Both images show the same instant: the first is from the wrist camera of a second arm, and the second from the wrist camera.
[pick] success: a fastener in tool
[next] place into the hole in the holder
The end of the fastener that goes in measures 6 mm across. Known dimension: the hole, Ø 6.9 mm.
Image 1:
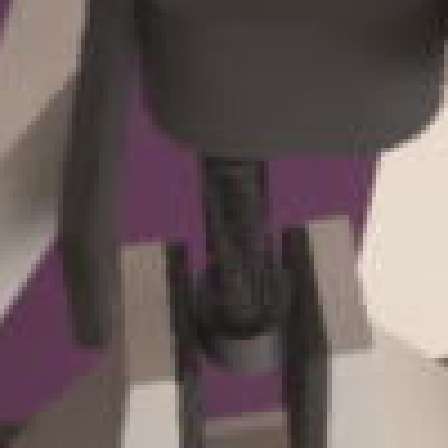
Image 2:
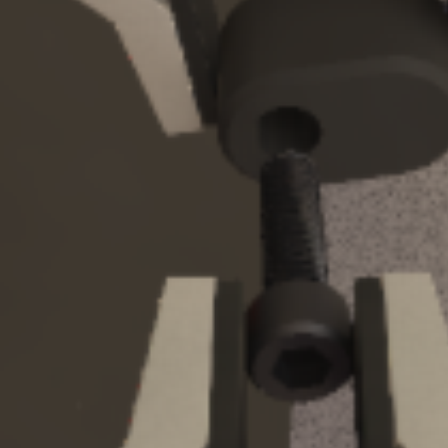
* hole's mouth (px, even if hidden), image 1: [228, 96]
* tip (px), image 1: [231, 142]
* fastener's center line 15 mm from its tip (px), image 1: [240, 258]
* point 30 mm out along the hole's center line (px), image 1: [238, 315]
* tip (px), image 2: [289, 173]
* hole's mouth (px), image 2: [287, 132]
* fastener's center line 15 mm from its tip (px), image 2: [295, 280]
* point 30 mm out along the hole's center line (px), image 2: [293, 363]
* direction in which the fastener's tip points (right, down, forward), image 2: [-0.05, -0.52, 0.85]
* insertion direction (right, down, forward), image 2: [-0.03, -0.55, 0.83]
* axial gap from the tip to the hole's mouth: 6.0 mm
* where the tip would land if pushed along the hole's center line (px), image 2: [287, 133]
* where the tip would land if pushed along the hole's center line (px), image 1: [229, 94]
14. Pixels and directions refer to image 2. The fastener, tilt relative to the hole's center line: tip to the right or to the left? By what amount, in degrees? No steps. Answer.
1 degree left
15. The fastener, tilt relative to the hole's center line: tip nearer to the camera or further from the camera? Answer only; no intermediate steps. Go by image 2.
further
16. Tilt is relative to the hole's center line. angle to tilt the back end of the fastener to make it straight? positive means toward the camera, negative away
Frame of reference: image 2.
-2°
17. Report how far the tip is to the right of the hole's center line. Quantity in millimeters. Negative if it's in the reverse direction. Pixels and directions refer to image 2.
0.0
